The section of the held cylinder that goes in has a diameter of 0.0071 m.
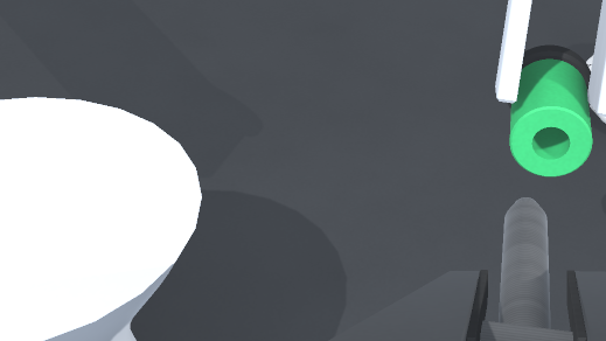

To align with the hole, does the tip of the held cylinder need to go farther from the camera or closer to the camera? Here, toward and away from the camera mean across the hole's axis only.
Farther
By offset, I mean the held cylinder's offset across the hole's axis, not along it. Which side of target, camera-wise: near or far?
Near.
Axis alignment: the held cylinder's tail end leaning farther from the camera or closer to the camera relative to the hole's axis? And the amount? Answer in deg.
Closer, 7°
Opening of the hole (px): (551, 143)
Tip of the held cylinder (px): (525, 208)
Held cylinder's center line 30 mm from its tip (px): (524, 316)
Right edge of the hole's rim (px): (570, 143)
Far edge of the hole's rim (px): (551, 159)
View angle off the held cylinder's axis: 29°
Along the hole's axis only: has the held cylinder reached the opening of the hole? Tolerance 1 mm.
No
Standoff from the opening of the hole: 22.3 mm
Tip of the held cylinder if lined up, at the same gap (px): (553, 213)
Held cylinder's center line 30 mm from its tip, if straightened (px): (524, 337)
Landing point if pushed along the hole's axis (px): (526, 139)
